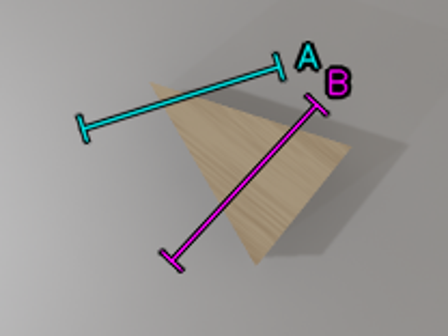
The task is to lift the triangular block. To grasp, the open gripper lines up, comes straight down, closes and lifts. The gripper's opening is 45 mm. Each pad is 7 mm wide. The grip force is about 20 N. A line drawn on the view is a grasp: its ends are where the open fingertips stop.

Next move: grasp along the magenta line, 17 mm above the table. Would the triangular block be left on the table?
No
